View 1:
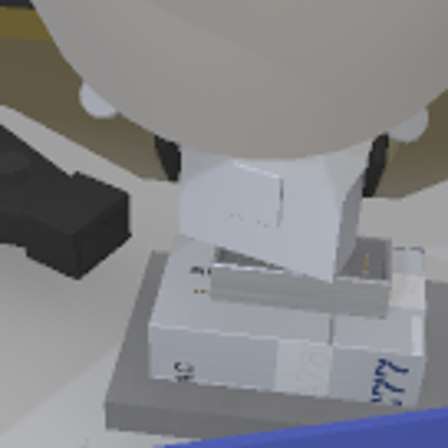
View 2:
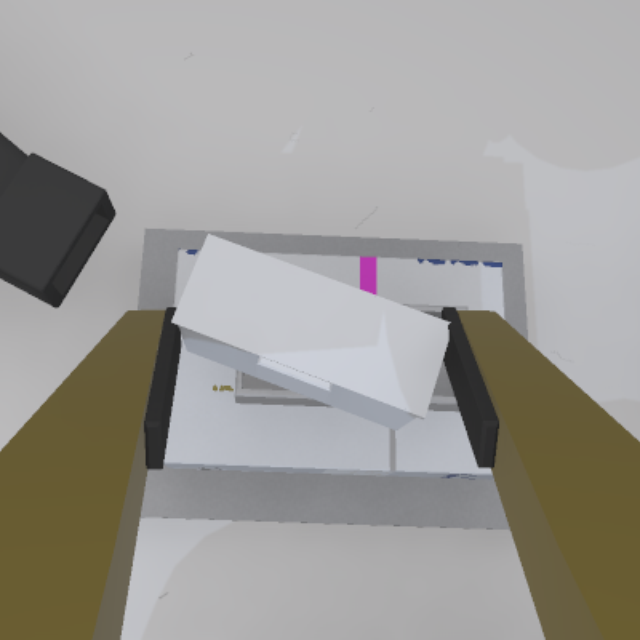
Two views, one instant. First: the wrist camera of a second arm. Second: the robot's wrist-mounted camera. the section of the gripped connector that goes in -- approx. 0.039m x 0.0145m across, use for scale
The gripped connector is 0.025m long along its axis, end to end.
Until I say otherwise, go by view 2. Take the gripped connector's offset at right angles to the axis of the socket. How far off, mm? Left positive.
9 mm
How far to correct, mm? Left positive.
-9 mm
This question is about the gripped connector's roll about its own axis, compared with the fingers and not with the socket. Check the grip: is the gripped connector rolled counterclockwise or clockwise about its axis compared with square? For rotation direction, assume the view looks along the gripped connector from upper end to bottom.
Clockwise
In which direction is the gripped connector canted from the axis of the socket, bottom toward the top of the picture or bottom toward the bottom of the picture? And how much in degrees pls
0°
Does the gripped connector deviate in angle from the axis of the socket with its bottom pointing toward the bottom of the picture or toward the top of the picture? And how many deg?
0°
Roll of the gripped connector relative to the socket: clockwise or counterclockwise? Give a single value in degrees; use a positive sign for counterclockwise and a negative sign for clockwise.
-18
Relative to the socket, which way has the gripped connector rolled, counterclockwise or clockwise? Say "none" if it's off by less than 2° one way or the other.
Clockwise
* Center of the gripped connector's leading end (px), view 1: (267, 242)
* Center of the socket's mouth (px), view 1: (304, 251)
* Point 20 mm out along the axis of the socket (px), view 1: (311, 180)
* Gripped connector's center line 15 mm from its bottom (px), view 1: (270, 189)
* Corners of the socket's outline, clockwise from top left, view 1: (226, 223), (387, 240), (386, 279), (217, 261)
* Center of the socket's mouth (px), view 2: (354, 350)
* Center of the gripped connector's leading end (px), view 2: (304, 351)
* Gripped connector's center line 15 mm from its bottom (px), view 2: (309, 335)
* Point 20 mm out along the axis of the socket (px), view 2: (366, 328)
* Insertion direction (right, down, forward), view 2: [-0.03, 0.36, 0.93]
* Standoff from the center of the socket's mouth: 2 mm
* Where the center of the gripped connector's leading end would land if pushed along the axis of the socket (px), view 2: (304, 353)
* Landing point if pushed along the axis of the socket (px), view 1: (266, 249)
